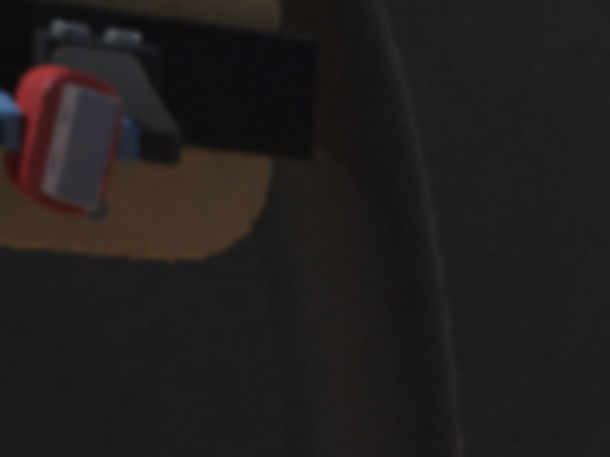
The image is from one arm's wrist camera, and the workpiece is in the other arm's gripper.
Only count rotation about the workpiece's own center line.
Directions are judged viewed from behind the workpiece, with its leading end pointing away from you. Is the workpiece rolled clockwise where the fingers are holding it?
no
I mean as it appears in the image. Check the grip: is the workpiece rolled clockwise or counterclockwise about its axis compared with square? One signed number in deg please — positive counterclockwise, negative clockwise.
-12
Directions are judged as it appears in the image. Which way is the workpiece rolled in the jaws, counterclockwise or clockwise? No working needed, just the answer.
clockwise
